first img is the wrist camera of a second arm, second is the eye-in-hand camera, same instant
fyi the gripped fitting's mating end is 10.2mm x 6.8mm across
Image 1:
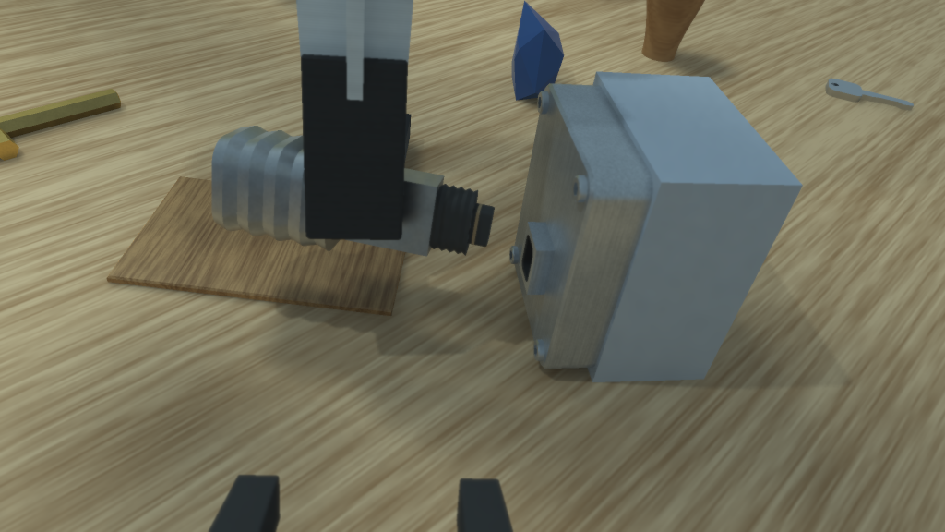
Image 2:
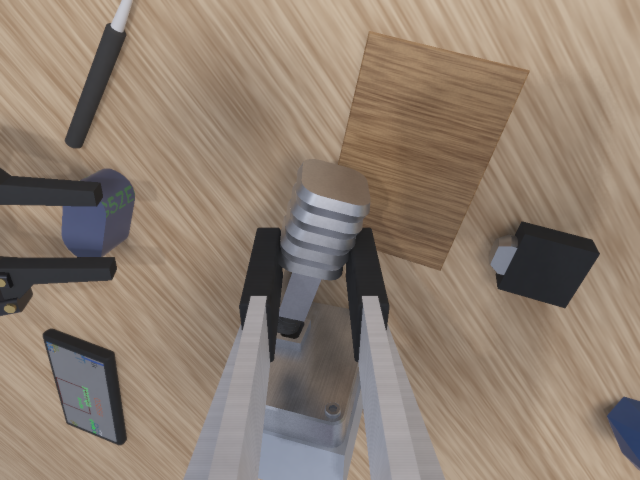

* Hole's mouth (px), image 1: x=527, y=258
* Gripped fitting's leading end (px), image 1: x=490, y=226
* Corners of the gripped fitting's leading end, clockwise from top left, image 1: x=494, y=206, x=489, y=238, x=486, y=247, x=492, y=214
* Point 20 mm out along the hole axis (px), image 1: x=458, y=258
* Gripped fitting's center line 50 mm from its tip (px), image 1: x=314, y=191
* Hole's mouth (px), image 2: x=292, y=328
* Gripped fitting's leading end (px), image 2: x=283, y=325
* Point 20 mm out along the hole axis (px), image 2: x=291, y=295
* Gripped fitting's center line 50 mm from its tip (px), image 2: x=315, y=236
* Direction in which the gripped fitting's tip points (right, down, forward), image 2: [-0.28, 0.77, 0.57]
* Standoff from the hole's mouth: 12 mm
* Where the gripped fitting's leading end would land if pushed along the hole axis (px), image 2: x=284, y=345
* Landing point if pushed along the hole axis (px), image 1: x=533, y=227
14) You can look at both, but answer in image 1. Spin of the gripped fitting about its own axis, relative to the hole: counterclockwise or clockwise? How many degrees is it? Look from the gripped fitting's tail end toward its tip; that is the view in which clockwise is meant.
Counterclockwise, 16 deg
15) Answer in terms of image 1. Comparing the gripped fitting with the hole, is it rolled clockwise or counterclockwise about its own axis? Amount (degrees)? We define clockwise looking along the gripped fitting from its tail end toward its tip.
Counterclockwise, 16 deg
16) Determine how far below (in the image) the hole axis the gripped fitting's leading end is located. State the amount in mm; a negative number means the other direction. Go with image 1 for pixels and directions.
-9
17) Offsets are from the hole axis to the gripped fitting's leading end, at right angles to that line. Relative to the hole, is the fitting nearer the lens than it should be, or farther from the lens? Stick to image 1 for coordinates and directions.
Nearer
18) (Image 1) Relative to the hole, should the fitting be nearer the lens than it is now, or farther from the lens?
Farther
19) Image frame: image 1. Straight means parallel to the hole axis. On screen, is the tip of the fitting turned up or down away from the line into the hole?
down
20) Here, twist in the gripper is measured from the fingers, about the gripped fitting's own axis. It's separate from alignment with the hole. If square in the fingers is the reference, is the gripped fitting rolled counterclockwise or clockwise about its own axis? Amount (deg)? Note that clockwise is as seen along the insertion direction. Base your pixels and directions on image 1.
Clockwise, 1 deg
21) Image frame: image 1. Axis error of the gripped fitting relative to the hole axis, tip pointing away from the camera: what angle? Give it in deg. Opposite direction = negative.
-13
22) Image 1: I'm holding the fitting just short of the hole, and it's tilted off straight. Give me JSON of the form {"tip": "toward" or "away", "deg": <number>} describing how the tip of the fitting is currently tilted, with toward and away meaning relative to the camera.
{"tip": "toward", "deg": 13}
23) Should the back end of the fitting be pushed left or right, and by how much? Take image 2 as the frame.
Left, 16°
